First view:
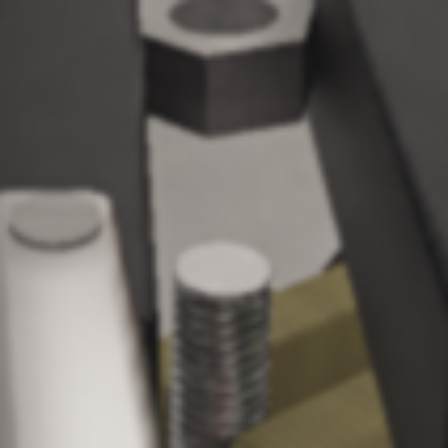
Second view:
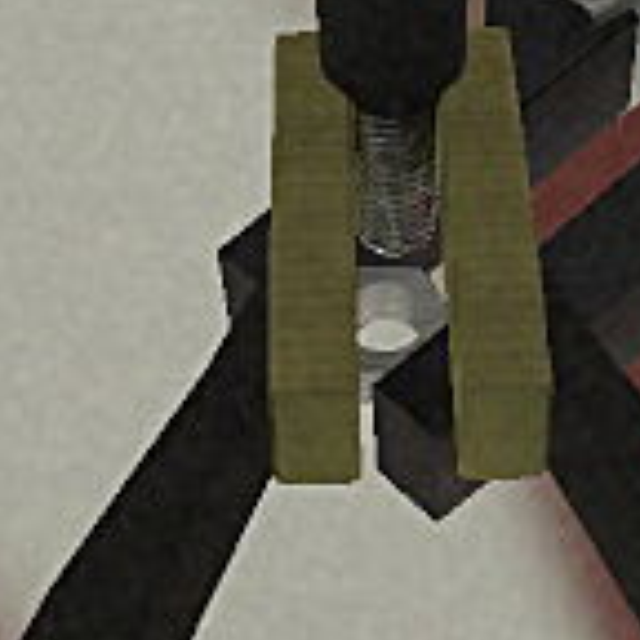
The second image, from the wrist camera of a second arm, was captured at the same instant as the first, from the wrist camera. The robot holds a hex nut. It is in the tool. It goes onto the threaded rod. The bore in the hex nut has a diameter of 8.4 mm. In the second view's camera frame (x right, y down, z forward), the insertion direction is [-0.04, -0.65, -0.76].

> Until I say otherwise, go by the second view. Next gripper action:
Shift the hex nut 1.2 mm right and 1.0 mm away from the camera. Then guide it straight on.
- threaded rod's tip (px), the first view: (222, 268)
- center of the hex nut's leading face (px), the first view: (224, 96)
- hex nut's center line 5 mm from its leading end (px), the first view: (223, 35)
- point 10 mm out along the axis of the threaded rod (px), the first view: (226, 150)
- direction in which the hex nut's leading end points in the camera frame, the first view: [0.03, 0.96, 0.27]
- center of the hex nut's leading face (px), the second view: (384, 316)
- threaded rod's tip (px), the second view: (395, 224)
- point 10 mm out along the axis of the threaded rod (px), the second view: (396, 286)
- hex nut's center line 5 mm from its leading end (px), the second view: (383, 343)
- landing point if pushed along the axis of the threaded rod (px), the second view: (382, 233)
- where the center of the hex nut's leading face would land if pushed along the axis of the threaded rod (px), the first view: (220, 257)
